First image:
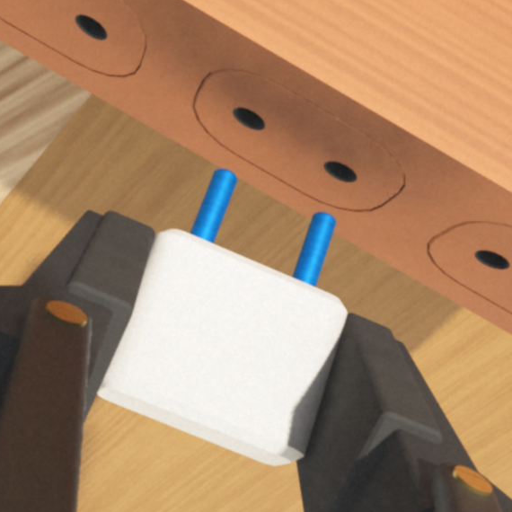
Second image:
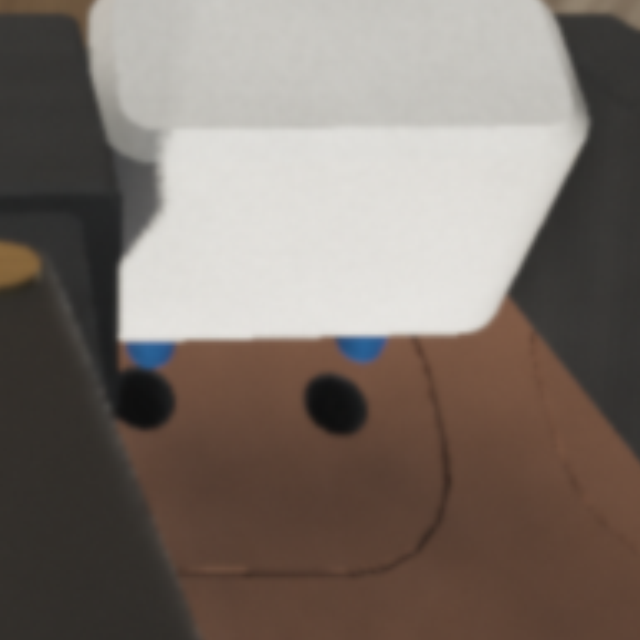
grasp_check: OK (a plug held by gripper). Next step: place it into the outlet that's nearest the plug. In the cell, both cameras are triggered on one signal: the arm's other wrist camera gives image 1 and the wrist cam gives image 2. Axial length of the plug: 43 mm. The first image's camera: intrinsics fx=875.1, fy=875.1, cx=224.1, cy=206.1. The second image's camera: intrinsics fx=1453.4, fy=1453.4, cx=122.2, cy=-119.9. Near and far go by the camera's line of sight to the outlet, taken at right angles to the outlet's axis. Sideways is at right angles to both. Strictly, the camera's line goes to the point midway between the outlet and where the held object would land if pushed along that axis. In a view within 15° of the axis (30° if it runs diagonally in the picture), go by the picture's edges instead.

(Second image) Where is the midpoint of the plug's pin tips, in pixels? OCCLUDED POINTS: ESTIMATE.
(254, 345)
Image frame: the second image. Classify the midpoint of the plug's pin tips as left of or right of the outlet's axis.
left
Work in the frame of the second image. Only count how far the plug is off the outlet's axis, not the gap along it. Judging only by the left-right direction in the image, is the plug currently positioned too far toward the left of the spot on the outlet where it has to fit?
Yes
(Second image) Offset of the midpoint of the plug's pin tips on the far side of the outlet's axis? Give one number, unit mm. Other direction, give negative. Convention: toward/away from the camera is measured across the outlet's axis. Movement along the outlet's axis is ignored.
-0.6
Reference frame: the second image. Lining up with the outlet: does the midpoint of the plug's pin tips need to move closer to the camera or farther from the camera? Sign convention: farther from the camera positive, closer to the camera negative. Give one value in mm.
0.6
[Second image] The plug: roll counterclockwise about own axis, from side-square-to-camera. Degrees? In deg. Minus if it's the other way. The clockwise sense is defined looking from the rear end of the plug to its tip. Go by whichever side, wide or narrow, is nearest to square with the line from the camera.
22
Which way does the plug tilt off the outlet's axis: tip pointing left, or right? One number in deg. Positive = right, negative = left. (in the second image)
5
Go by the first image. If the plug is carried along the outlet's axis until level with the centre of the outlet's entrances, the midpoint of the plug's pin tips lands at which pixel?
(300, 148)
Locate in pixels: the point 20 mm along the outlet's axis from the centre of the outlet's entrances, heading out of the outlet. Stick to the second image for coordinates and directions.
(296, 288)
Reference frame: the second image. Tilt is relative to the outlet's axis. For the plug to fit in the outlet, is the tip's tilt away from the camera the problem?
Yes
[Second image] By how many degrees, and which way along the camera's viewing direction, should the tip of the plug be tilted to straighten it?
5° toward the camera
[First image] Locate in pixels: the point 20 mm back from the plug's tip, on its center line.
(239, 298)
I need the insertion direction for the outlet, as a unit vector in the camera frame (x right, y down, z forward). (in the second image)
[-0.19, 0.72, 0.67]
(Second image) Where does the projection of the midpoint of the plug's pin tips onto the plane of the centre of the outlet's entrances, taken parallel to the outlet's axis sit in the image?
(227, 399)
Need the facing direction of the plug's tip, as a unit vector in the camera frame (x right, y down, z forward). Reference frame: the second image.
[-0.07, 0.70, 0.71]
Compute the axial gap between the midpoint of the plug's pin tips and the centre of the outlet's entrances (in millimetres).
10.2
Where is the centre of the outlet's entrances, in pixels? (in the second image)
(240, 400)
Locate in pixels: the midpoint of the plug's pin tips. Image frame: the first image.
(276, 195)
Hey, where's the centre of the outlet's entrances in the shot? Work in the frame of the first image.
(294, 145)
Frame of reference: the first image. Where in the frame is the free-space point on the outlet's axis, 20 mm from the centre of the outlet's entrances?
(246, 238)
